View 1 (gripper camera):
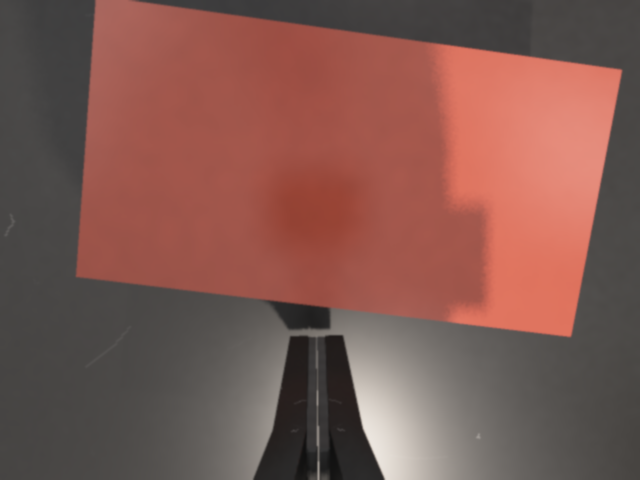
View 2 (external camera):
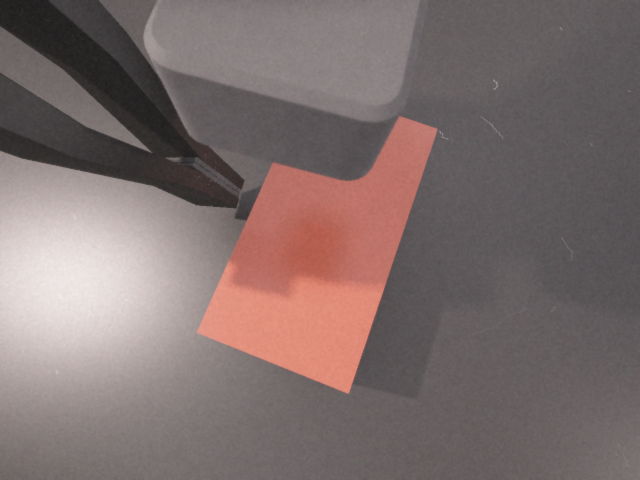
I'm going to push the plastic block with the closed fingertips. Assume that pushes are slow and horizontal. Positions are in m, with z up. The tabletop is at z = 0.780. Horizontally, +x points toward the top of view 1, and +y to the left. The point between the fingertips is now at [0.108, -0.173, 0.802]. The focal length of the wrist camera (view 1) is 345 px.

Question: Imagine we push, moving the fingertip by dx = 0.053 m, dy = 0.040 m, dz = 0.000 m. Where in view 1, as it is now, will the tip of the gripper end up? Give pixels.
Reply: [163, 173]

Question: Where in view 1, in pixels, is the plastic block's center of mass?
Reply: [339, 181]

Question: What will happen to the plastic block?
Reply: It slides, and turns clockwise by about 30° (seen from above).
